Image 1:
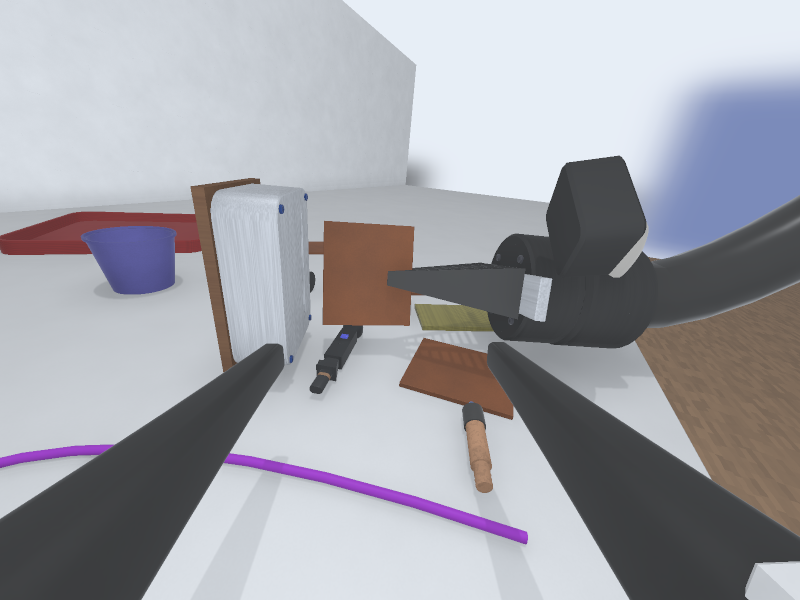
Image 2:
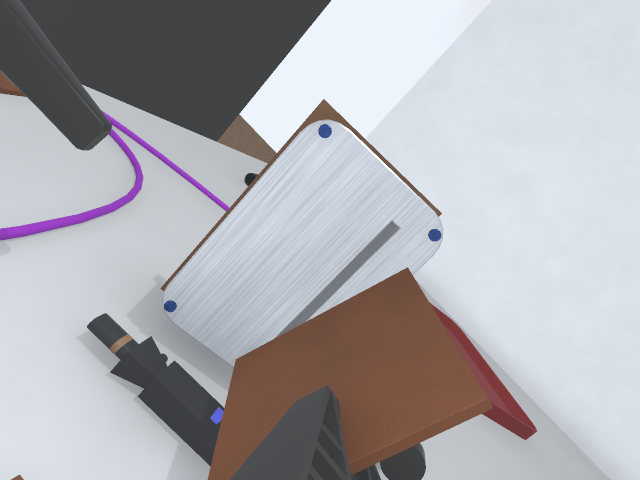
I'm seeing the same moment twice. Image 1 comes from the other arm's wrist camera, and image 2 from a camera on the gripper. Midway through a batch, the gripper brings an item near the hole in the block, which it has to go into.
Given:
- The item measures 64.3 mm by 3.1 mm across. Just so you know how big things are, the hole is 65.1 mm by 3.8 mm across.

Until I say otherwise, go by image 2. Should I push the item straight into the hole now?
Not yet. Tilt the item's tail end 4 deg left and 3 deg closer to the camera, pivoting on its leading end. Turn it 17 deg counterclockwise, as seen from its tail end. Shift the item 2.9 mm right and 4.0 mm closer to the camera. Then push it straight in.

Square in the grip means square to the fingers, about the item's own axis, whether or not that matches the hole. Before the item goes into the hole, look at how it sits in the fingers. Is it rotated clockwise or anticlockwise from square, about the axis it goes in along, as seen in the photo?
It's rotated clockwise from square.

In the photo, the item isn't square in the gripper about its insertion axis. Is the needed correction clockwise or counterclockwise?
Counterclockwise
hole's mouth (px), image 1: (302, 265)
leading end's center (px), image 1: (323, 273)
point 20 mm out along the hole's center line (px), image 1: (336, 267)
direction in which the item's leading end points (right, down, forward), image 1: [-0.99, -0.02, -0.16]
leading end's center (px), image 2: (321, 317)
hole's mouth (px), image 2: (330, 290)
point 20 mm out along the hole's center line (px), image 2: (330, 318)
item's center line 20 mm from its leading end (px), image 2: (325, 356)
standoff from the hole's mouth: 12.1 mm
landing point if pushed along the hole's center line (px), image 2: (321, 300)
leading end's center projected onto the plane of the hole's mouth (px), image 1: (303, 272)

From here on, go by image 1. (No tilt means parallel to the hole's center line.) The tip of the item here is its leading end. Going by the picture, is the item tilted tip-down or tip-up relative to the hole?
tip-down
